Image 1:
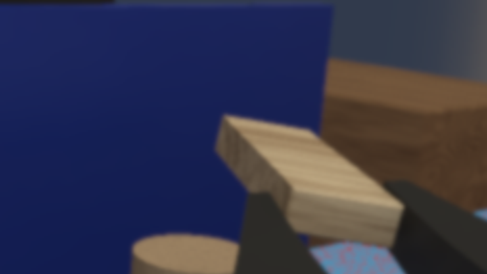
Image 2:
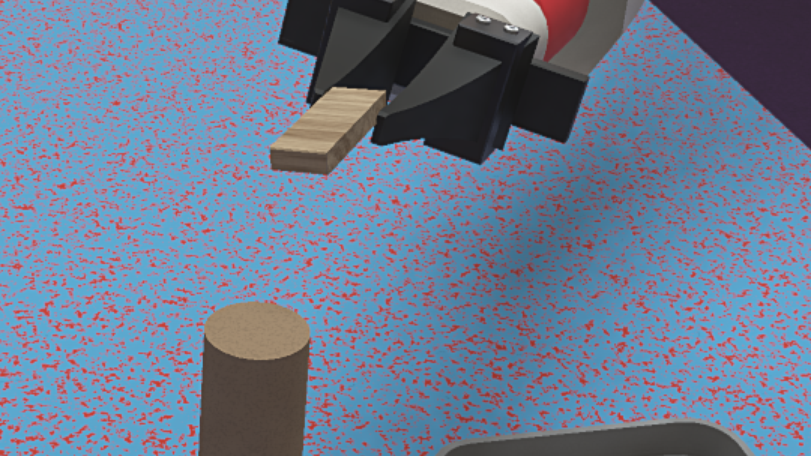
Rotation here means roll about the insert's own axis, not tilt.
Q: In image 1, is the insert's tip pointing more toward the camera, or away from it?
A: Away

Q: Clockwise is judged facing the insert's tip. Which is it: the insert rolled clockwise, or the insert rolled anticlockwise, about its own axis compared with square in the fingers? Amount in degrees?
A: Anticlockwise, 15 degrees

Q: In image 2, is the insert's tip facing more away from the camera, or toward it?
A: Toward
